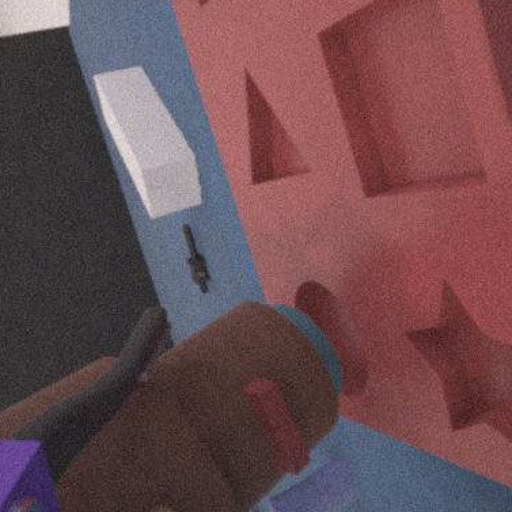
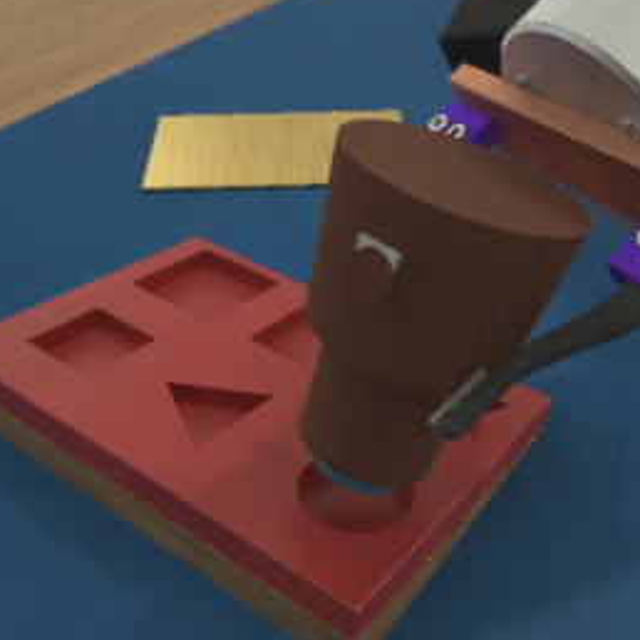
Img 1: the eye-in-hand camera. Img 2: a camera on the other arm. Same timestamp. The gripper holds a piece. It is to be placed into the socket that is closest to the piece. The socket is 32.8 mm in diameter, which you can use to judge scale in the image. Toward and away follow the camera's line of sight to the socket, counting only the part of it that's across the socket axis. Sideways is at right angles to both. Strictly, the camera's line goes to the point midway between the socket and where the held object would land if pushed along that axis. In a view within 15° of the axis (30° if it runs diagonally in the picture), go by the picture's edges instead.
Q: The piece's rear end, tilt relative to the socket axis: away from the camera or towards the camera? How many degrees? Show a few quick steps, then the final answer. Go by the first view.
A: If it were straight, the piece would be seen about 67° from end-on
It's seen about 61° from end-on
Its rear end leans 67 - 61 = 6° towards the camera, so its tip points away from the camera
Final answer: 6° towards
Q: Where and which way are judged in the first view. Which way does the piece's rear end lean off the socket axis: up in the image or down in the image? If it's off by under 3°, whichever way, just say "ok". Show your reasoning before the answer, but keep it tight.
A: Tip at [301, 352]
50 mm back along its center line: [122, 496]
If it were straight, that would be at [98, 459]
The difference has a component of 43.9 px down in the image
At about 5.1 px/mm, that's 43.9 / 5.1 = 8.6 mm
Its rear end leans asin(8.6 / 50) = 10° that way, so its tip points up in the image
Final answer: Down
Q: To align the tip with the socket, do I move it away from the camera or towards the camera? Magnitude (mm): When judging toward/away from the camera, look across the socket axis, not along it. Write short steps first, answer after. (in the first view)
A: The first view: tip at [301, 352], socket at [328, 339]
The second view: tip at [360, 458], socket at [355, 489]
Let g be the gap along the axis, d the offset away from the first view's camera, and s the offset downward in the first view
s ≈ -0.2 mm
In the first view it looks 7.6 mm out along the axis: 0.9 g + 0.43 d = 7.6
In the second view it looks 8.4 mm out along the axis: 0.72 g - 0.68 d - 0.14 s = 8.4
Solving: g = 9.5 mm, d = -2.2 mm
Final answer: 2.2 mm away
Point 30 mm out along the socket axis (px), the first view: [226, 393]
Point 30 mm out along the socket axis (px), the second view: [365, 404]
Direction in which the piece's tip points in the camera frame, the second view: [-0.29, 0.75, 0.60]
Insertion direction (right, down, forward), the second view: [-0.10, 0.74, 0.67]
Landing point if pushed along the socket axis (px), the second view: [357, 483]
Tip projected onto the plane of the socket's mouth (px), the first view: [331, 336]
